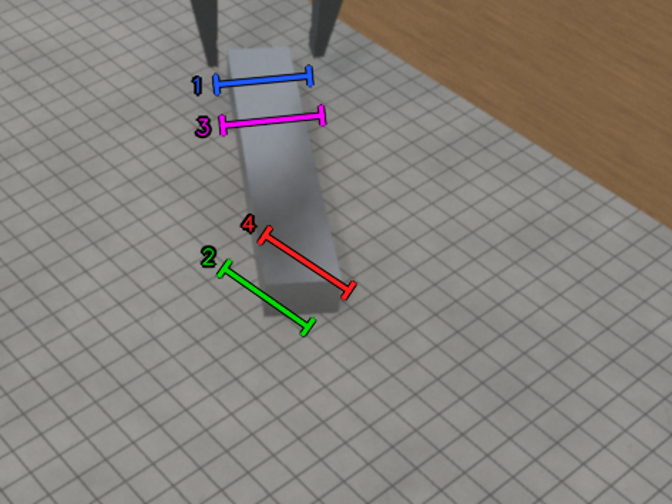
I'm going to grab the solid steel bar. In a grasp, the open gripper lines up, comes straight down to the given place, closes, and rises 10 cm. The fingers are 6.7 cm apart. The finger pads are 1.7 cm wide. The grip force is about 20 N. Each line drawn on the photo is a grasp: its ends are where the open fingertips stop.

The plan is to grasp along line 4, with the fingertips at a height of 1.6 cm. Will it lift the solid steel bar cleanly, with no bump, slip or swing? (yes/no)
no
